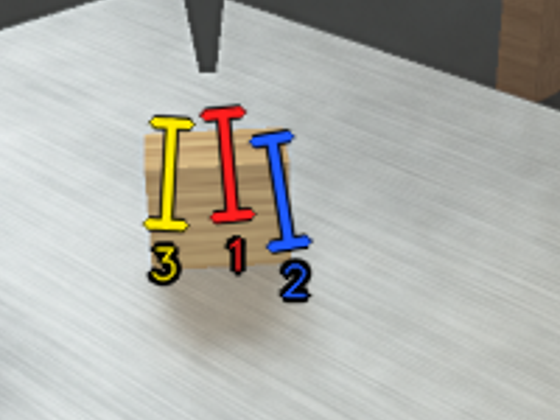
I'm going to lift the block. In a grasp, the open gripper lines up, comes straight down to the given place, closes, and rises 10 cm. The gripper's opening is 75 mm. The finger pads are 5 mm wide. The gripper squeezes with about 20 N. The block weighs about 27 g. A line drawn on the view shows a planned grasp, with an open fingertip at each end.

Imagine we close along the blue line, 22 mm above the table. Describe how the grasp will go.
It's held firmly, and lifts cleanly.
